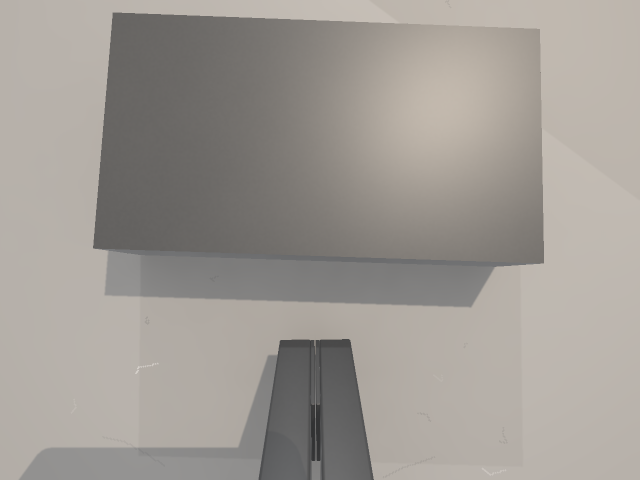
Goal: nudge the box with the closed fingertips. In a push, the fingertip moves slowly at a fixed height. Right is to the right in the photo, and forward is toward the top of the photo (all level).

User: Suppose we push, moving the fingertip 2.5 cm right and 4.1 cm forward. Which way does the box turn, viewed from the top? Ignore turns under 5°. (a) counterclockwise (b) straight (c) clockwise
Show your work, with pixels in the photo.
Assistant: The push goes from (315, 368) to (411, 201).
In the photo, it goes mostly up.
The center of mass is at (322, 152). Projected to the push's height, it's at (322, 158).
The push's line passes right of the center of mass.
Pushing up, right of the center of mass, turns it counterclockwise.
Answer: a
